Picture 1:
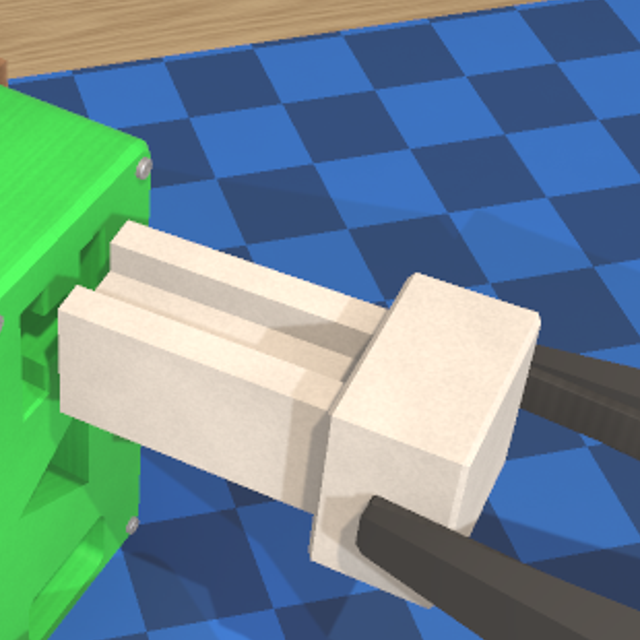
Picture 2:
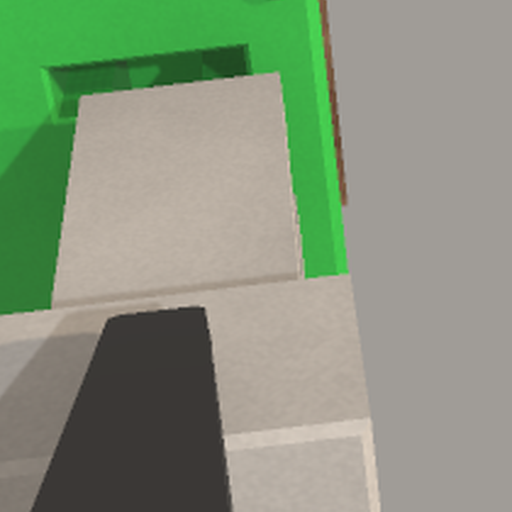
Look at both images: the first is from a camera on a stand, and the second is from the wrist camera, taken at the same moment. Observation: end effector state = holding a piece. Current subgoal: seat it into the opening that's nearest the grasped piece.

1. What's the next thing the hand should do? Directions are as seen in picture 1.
Swing the piece's tail end 3° down in the image and 2° towards the camera, pivoting on its tip. Move the piece 3.6 mm down in the image and 3.5 mm away from the camera. Then guide it straight in.
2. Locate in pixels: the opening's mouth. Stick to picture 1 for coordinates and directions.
[64, 323]
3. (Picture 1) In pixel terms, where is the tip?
[94, 316]
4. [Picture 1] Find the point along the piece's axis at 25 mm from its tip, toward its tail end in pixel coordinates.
[215, 361]
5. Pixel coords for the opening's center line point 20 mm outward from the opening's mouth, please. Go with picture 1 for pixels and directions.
[154, 364]
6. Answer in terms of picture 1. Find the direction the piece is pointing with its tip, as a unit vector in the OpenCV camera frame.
[-0.86, -0.32, 0.40]
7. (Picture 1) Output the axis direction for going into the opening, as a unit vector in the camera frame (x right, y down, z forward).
[-0.82, -0.37, 0.44]
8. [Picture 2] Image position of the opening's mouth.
[160, 147]
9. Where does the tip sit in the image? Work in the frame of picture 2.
[194, 167]
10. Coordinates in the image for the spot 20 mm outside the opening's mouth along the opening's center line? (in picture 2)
[154, 218]
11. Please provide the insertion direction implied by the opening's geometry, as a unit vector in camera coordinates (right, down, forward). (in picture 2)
[-0.05, -0.52, 0.85]
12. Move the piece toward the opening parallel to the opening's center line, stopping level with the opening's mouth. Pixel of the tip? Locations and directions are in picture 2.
[195, 146]
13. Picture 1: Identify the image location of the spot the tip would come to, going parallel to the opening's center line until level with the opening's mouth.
[65, 303]
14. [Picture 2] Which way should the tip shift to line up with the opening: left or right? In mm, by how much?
Left, 5.0 mm
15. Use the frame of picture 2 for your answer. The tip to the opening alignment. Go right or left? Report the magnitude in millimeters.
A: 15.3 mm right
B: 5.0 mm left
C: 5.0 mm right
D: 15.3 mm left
B
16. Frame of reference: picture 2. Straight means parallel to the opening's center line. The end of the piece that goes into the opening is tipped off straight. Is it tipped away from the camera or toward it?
toward
